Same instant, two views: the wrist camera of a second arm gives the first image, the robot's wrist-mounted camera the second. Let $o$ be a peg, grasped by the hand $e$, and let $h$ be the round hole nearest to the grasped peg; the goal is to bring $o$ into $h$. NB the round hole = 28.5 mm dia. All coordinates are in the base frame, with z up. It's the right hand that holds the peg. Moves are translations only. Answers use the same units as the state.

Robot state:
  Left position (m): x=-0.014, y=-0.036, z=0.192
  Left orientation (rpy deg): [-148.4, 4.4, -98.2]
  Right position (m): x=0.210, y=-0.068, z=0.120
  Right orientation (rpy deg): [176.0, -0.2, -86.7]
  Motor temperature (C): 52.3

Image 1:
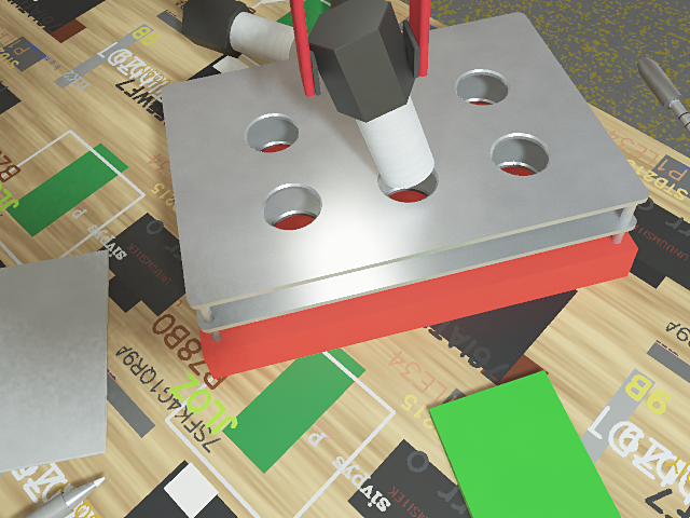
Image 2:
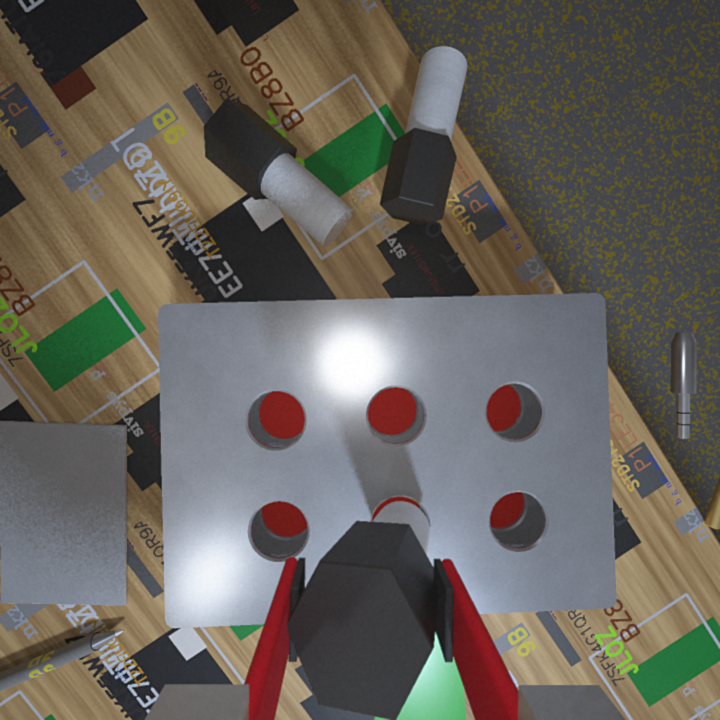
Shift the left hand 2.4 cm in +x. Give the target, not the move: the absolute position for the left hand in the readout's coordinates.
x=0.010, y=-0.036, z=0.192
